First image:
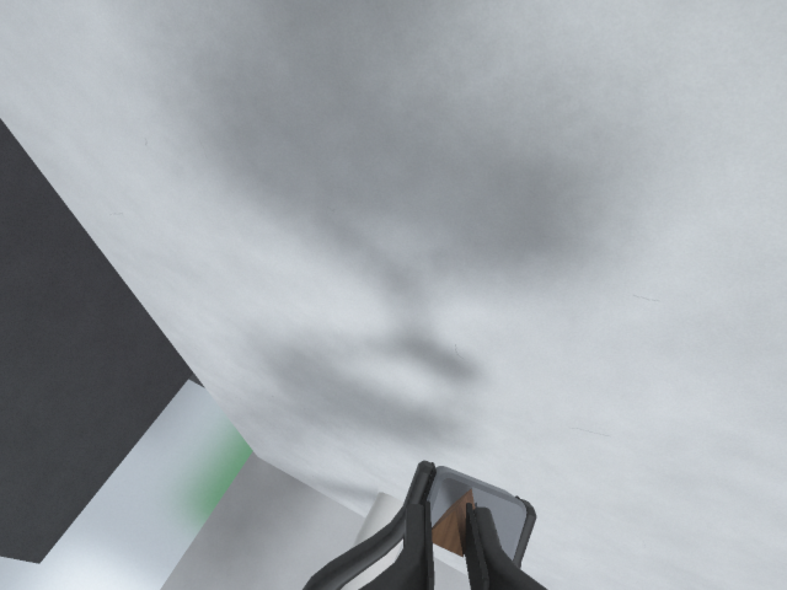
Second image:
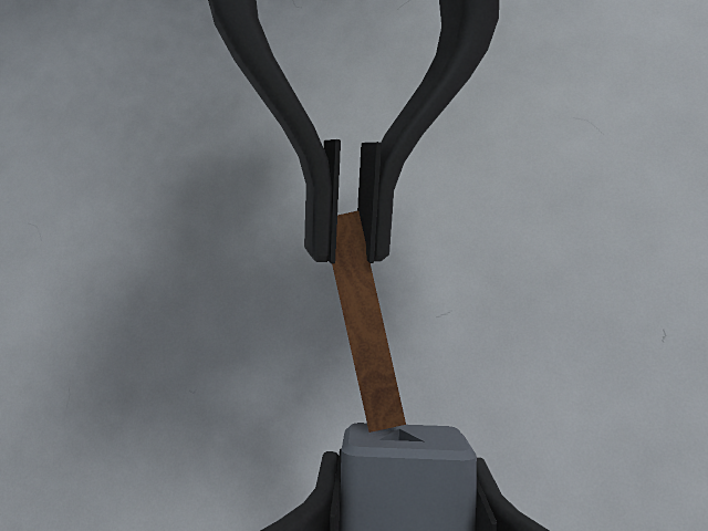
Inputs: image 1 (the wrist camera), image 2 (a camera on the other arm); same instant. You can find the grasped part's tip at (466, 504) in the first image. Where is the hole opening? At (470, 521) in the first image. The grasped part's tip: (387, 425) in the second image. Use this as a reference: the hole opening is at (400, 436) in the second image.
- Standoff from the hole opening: 1.4 mm
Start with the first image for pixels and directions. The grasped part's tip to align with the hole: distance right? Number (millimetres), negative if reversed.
1.4
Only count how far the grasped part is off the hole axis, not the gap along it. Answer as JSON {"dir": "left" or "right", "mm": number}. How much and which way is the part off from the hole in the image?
{"dir": "left", "mm": 1.4}
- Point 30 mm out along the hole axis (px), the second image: (403, 313)
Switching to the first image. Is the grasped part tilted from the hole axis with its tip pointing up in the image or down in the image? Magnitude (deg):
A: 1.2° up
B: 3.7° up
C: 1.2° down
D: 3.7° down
D
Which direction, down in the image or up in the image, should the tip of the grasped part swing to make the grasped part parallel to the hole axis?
Up
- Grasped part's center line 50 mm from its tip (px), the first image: (449, 531)
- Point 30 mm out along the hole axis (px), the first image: (489, 547)
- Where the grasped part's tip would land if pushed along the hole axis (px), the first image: (465, 504)
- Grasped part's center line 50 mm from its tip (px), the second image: (344, 234)
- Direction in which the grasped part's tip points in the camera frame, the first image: [0.21, 0.28, 0.94]
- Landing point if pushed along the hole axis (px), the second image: (387, 430)
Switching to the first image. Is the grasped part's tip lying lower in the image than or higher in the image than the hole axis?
Higher
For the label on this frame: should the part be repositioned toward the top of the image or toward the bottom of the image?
Bottom
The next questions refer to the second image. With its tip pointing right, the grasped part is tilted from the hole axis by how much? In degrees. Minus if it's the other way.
13.9
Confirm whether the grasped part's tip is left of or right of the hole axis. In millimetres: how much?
Left, 3.5 mm
